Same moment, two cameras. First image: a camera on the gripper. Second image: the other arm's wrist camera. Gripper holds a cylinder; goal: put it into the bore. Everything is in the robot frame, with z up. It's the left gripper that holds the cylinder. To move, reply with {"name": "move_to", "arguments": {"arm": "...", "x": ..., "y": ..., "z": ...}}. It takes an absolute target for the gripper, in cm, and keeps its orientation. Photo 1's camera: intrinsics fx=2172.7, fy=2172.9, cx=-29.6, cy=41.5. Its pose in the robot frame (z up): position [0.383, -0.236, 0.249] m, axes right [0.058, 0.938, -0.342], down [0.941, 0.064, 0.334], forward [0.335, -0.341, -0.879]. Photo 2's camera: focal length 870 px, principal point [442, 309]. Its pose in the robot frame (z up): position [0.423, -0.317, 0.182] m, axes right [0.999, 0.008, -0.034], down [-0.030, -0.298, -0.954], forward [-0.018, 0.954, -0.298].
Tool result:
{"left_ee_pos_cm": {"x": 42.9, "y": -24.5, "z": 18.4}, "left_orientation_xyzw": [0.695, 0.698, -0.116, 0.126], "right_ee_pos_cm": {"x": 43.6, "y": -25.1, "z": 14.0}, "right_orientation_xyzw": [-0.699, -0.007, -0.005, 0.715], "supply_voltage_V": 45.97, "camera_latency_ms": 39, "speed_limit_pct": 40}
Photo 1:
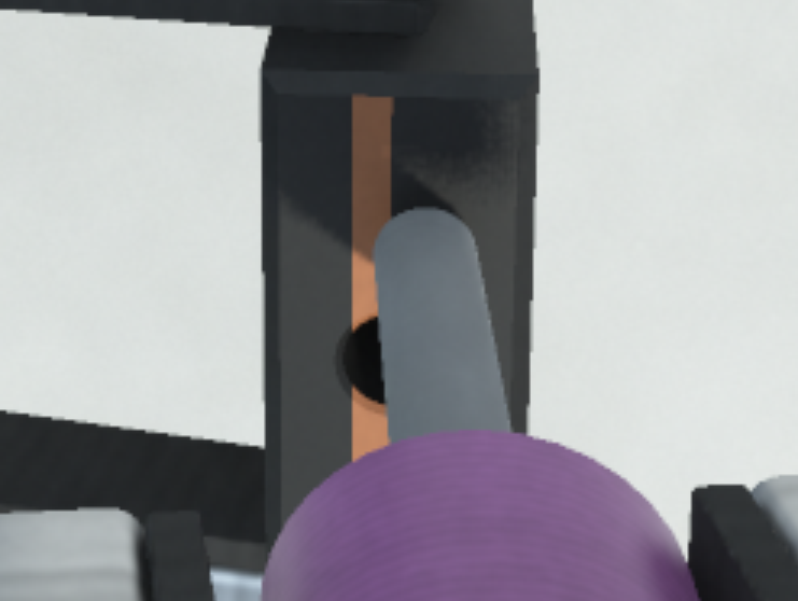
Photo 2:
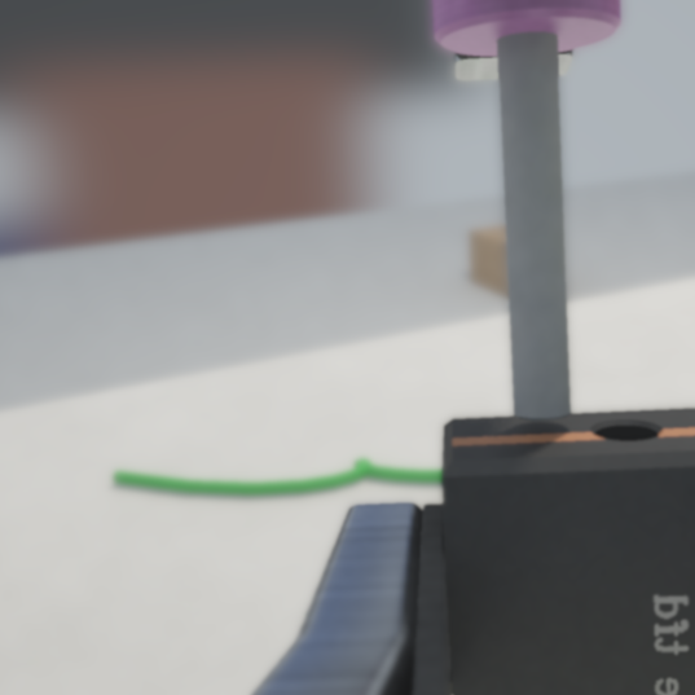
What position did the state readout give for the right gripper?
{"x": 43.6, "y": -25.1, "z": 14.0}
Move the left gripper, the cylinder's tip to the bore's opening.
{"name": "move_to", "arguments": {"arm": "left", "x": 43.6, "y": -24.7, "z": 18.3}}
